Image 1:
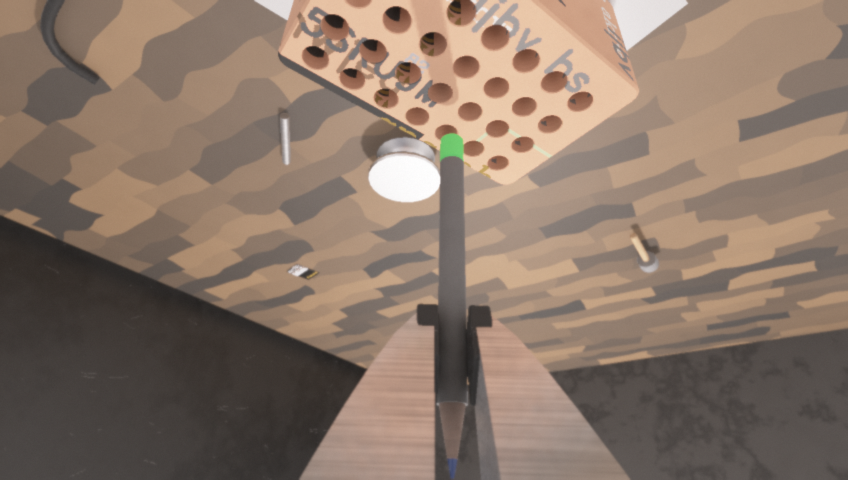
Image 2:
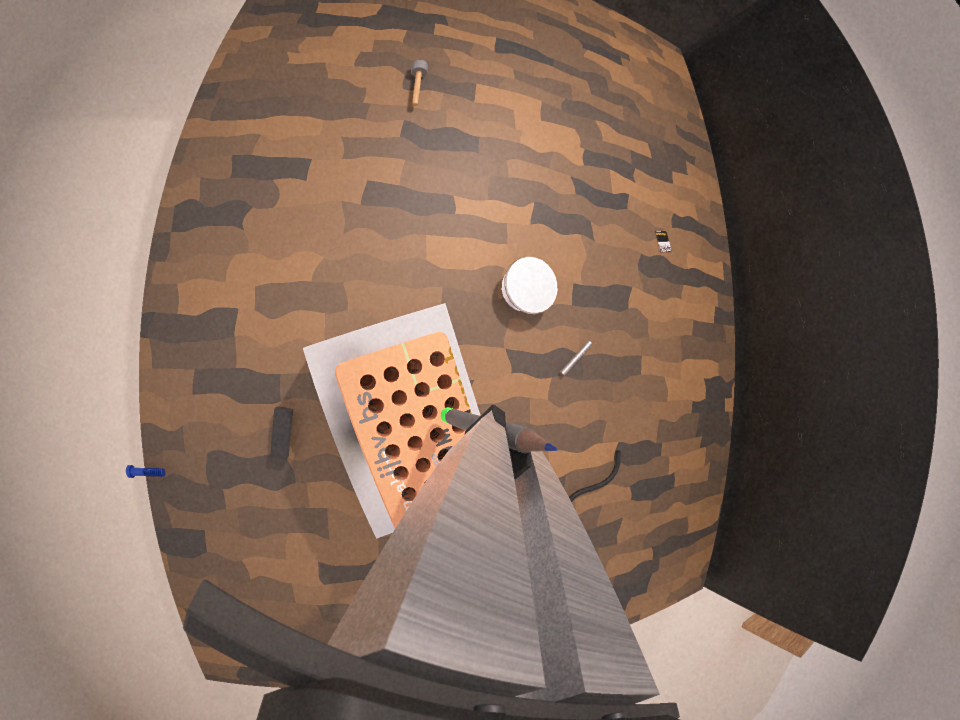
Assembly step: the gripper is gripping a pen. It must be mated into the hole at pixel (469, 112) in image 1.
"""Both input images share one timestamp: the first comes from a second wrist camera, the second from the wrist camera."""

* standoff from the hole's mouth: 10 mm
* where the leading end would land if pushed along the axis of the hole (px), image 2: (443, 412)
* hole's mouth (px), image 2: (429, 412)

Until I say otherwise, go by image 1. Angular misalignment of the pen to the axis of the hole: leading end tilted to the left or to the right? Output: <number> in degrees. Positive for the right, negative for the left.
0
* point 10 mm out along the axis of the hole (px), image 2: (433, 415)
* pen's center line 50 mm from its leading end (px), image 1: (452, 256)
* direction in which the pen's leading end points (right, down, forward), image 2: [-0.35, 0.04, 0.94]
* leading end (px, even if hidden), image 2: (447, 415)
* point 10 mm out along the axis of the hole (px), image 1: (470, 131)

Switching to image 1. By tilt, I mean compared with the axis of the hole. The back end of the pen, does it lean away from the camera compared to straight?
Yes

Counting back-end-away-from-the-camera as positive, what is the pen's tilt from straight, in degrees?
3 degrees

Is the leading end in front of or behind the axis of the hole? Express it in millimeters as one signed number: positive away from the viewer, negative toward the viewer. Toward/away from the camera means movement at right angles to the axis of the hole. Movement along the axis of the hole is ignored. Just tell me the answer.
4

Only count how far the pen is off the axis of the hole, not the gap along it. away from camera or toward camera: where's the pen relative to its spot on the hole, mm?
away from camera, 4 mm
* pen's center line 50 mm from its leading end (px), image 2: (477, 425)
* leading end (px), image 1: (451, 139)
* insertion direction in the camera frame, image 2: [-0.32, 0.00, 0.95]
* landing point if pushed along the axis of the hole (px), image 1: (451, 120)

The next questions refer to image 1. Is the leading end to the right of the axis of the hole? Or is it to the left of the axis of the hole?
left

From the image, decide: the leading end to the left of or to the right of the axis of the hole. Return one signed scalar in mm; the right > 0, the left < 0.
-7

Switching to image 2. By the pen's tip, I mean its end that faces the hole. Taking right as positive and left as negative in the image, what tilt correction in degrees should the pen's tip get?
2°
